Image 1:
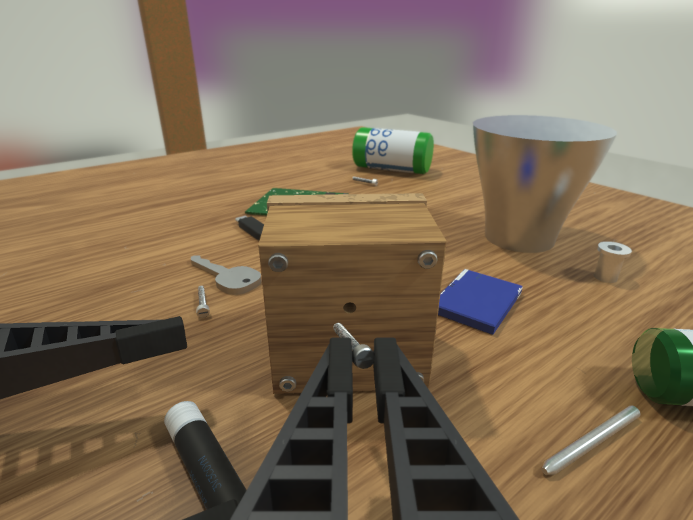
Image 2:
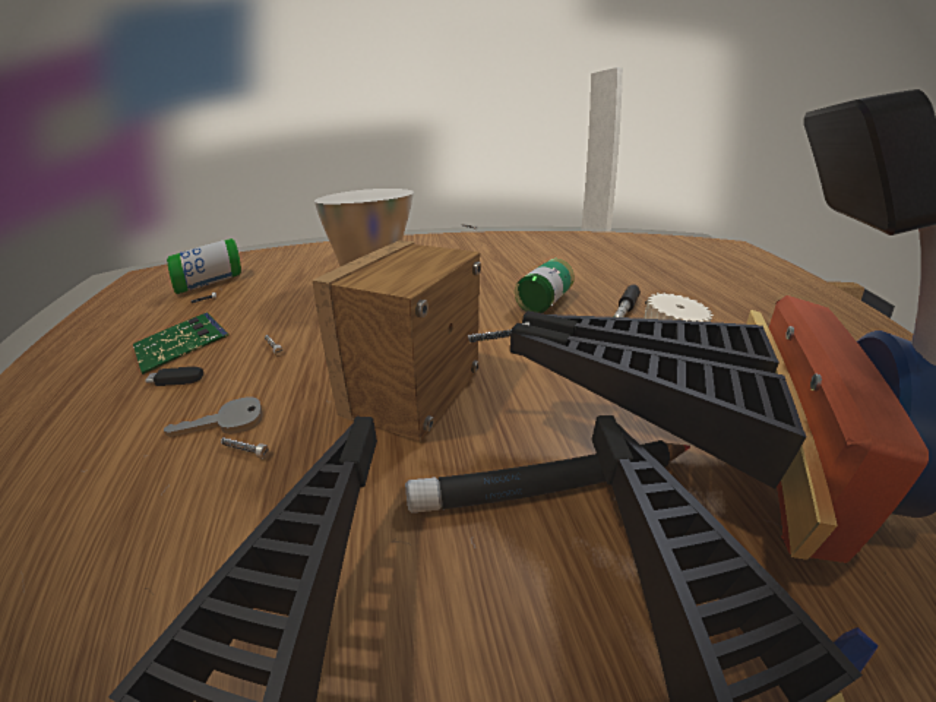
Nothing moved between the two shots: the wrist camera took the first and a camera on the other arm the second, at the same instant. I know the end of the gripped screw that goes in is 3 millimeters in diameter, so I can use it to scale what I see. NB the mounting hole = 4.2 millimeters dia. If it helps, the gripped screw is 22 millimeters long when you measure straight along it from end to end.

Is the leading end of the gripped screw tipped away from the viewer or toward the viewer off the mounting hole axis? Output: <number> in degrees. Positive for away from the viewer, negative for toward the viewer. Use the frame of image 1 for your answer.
+13
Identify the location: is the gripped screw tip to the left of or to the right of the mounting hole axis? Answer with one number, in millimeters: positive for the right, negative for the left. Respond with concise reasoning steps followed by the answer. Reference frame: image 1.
Leading end at (337, 327), mounting hole at (349, 307)
Gap along the axis ≈ 9.7 mm
Pushed straight in, it lands at (336, 308)
Its miss has a component of 13.1 px to the left
Scale that way ≈ 3.15 px/mm
Offset = 13.1 / 3.15 = 4.2 mm
So: -4.2
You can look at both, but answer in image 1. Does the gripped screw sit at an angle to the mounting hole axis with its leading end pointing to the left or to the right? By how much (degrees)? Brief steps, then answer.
Leading end at (337, 327)
20 mm back along its center line: (361, 355)
If it were straight, that would be at (340, 373)
The difference has a component of 22.8 px to the right
At about 3.91 px/mm, that's 22.8 / 3.91 = 5.8 mm
Its tail end leans asin(5.8 / 20) = 17° that way, so its leading end points to the left
So: Left, 17°
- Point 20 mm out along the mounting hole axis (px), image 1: (353, 348)
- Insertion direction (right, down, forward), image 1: [-0.05, -0.46, 0.89]
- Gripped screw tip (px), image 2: (469, 339)
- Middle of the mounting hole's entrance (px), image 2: (450, 328)
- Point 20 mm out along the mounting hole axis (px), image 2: (499, 339)
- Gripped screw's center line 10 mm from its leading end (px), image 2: (496, 335)
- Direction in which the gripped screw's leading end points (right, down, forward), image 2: [-0.97, 0.14, 0.22]
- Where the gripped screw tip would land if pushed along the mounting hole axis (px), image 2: (445, 333)
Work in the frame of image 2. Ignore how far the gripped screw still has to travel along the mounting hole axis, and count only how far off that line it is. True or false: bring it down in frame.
False
